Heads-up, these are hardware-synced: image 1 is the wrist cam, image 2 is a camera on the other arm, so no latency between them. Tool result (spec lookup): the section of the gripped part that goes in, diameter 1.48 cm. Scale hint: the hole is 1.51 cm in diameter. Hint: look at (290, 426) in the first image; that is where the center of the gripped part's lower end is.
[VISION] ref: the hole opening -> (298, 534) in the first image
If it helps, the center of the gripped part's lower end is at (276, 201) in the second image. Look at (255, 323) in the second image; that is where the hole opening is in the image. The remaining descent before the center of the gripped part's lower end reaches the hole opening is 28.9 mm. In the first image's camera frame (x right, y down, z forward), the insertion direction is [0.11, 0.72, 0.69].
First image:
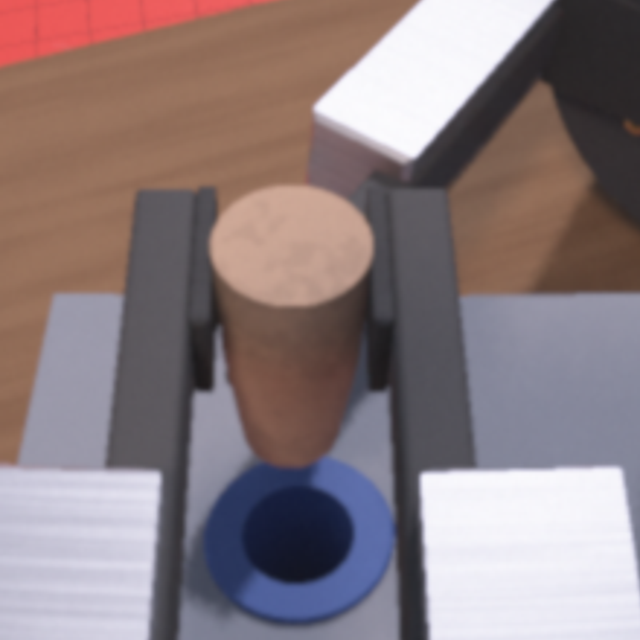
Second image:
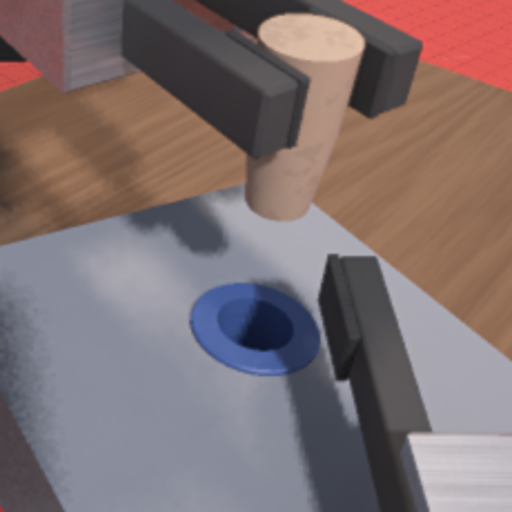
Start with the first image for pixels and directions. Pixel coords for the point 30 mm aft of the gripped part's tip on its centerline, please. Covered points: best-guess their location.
(291, 255)
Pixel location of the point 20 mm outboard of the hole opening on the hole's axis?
(287, 459)
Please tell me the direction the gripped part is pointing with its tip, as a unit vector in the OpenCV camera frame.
[0.03, 0.75, 0.67]
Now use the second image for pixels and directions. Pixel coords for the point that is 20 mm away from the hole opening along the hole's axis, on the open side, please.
(274, 242)
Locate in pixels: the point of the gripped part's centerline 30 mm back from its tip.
(308, 46)
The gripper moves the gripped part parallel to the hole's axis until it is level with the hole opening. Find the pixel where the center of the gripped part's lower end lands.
(248, 322)
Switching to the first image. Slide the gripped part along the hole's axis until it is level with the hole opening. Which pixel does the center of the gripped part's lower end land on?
(305, 539)
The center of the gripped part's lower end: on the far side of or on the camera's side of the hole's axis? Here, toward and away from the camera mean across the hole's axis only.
Camera's side
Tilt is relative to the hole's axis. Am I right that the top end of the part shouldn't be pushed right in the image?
Yes
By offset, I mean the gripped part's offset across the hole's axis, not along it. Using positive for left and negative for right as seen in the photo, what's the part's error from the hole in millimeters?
-0.9 mm
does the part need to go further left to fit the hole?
yes
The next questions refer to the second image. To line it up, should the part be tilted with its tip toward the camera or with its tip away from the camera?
Tilt it 4.5° with its tip toward the camera.
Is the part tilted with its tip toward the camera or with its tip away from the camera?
It's tilted 4.5° with its tip away from the camera.
